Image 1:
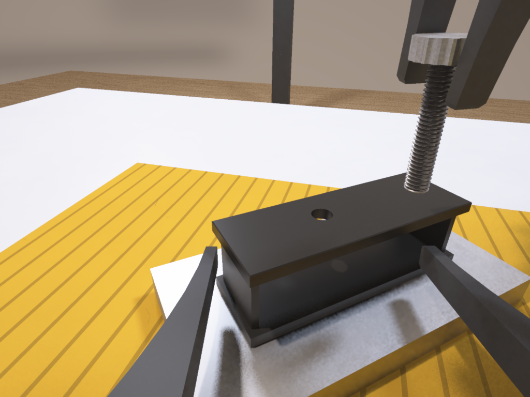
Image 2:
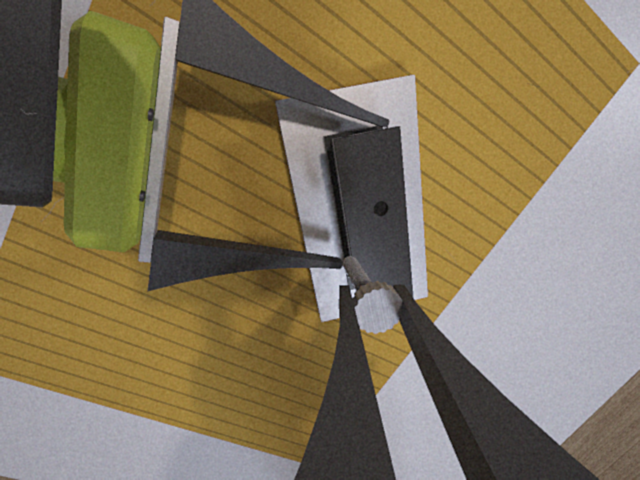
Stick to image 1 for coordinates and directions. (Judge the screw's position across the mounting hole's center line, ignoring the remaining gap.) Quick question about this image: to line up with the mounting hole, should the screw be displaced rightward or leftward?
It should be displaced leftward.
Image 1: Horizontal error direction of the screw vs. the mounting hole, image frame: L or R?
R
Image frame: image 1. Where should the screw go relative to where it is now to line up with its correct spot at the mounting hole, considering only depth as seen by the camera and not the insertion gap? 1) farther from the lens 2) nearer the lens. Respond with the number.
1
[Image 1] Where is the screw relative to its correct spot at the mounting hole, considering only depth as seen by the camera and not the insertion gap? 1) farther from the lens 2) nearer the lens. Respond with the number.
2
